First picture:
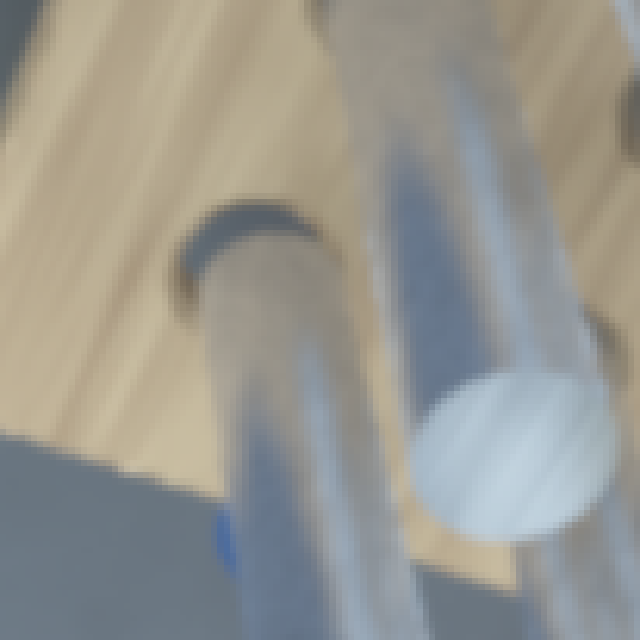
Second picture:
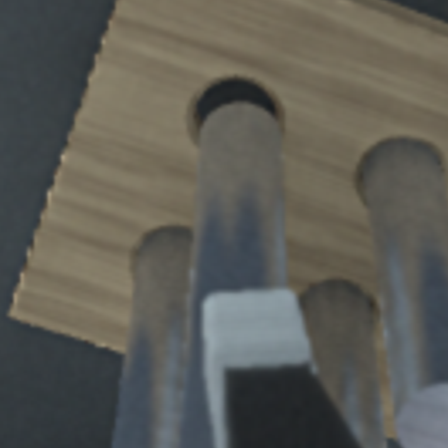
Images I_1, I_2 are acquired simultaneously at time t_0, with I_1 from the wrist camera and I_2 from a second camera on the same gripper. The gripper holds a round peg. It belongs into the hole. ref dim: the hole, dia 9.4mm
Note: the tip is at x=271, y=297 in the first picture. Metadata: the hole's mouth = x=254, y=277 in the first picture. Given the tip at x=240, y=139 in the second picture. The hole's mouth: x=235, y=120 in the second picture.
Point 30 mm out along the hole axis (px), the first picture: x=290, y=572
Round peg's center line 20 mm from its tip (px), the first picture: x=307, y=489
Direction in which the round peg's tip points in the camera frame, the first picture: [-0.03, -0.68, 0.74]
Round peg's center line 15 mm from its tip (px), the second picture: x=239, y=208
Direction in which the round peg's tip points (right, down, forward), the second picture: [0.12, -0.61, 0.78]
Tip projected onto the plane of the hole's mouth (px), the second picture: x=240, y=126
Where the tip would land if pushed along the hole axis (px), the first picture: x=267, y=269

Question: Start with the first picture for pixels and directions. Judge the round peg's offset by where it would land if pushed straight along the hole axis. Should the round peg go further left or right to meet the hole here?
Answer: left

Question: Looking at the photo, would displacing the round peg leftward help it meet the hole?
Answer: Yes

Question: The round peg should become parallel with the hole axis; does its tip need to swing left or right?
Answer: Right

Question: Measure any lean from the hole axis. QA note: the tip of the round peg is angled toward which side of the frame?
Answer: Left
